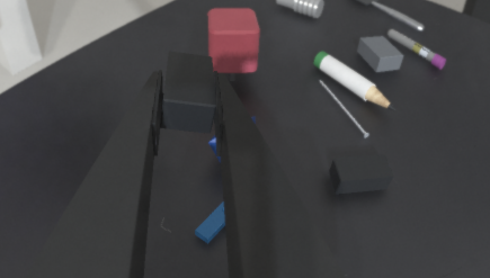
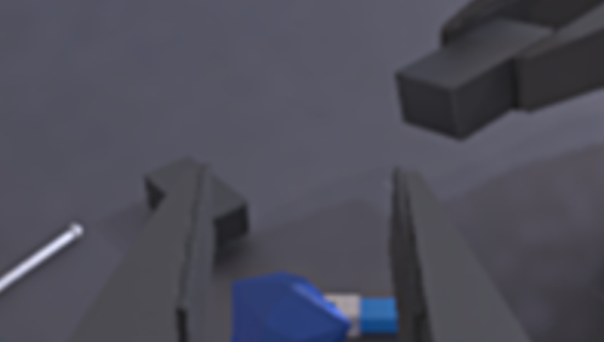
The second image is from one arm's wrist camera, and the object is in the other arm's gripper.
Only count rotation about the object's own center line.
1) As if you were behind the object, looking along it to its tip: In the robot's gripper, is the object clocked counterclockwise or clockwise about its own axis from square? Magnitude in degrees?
7 deg clockwise

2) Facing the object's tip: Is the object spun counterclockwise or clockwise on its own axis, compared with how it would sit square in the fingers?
counterclockwise

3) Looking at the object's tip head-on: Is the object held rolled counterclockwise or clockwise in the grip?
counterclockwise

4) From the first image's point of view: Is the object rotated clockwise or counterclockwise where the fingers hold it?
clockwise
